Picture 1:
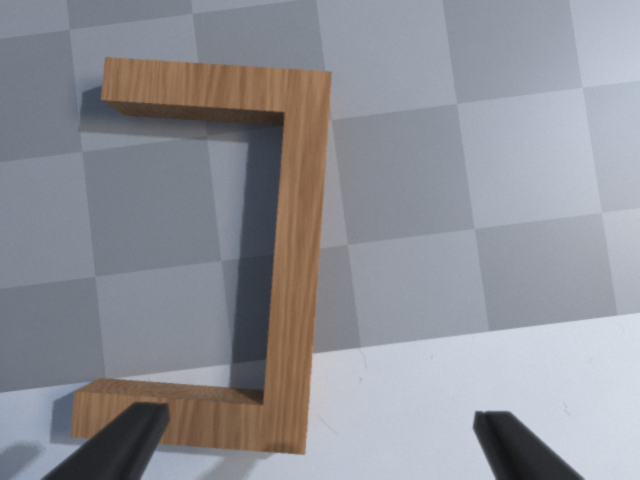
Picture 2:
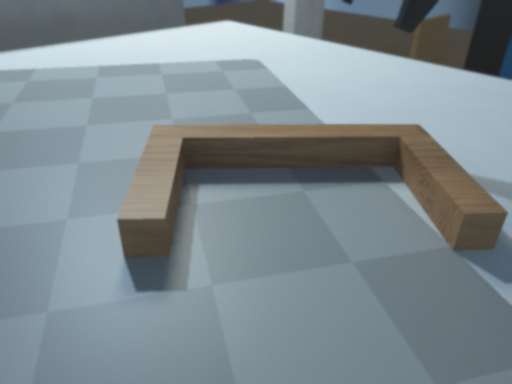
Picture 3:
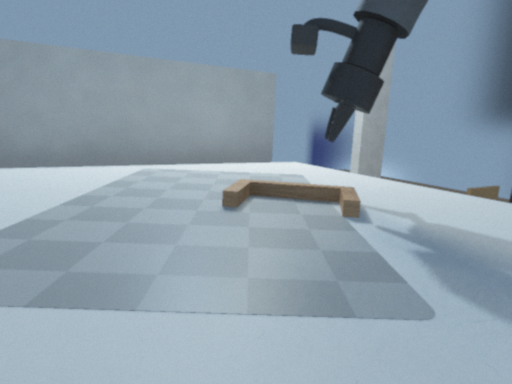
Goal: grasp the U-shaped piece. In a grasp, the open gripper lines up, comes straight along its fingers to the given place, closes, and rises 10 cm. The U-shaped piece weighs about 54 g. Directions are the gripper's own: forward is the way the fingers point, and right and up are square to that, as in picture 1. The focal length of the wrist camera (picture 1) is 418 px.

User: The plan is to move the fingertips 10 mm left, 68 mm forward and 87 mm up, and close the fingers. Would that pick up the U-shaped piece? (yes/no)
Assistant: no

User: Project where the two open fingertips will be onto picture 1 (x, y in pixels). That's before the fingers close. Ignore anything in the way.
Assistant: (188, 54) and (409, 57)

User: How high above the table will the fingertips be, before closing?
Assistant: 41 mm

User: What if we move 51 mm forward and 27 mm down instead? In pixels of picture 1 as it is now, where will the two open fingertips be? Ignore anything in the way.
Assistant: (224, 376) and (419, 381)
